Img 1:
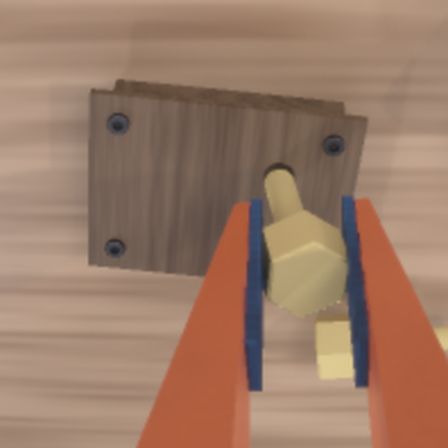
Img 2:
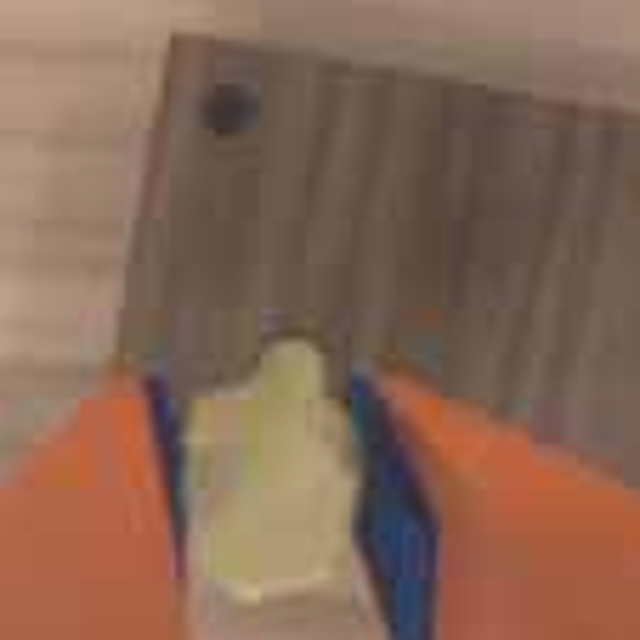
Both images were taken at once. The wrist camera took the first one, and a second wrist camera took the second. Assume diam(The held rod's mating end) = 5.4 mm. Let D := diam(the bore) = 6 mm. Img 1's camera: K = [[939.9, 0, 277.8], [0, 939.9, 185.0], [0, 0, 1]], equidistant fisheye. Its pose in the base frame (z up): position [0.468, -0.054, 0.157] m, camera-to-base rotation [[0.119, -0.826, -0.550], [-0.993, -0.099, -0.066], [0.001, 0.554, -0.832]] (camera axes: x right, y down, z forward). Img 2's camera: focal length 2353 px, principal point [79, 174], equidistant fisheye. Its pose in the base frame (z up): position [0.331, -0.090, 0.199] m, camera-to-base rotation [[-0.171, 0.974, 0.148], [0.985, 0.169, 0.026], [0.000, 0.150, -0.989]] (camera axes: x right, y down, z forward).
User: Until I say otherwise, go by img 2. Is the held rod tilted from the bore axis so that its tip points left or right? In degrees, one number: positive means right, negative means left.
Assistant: +8.5

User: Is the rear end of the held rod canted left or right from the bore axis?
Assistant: Left

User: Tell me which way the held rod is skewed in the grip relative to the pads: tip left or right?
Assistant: Right

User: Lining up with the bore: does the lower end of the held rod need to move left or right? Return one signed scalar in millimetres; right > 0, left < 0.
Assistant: 0

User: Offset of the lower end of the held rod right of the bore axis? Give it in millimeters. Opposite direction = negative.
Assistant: 0

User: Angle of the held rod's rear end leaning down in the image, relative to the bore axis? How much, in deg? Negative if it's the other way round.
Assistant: +4.2

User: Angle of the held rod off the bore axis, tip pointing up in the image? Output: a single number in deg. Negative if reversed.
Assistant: +4.2
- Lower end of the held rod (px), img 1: [278, 182]
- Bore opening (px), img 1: [279, 176]
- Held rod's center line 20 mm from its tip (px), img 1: [296, 239]
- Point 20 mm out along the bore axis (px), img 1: [279, 241]
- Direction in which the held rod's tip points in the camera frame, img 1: [-0.14, -0.48, 0.87]
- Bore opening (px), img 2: [288, 367]
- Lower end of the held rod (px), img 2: [291, 369]
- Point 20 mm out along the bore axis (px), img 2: [312, 428]
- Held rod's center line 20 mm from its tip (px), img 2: [274, 450]
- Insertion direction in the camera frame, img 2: [0.00, -0.15, 0.99]
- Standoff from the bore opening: 2 mm
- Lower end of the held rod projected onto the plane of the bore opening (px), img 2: [289, 364]
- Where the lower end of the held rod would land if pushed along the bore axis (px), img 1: [278, 177]

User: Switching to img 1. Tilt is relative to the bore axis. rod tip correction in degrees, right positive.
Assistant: 8.2

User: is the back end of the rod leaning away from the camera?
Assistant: no

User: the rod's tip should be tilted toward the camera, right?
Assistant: yes
